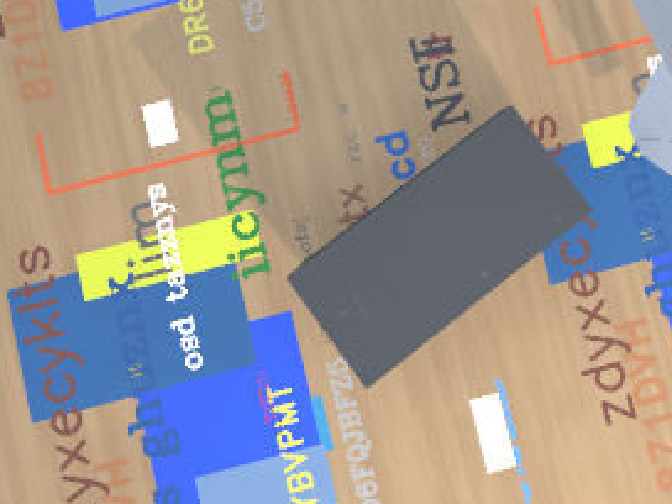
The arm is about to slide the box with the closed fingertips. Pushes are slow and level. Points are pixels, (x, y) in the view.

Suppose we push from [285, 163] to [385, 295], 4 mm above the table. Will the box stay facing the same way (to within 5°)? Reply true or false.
false

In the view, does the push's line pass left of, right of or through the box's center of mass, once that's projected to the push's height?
Left of it

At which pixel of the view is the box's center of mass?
[438, 237]
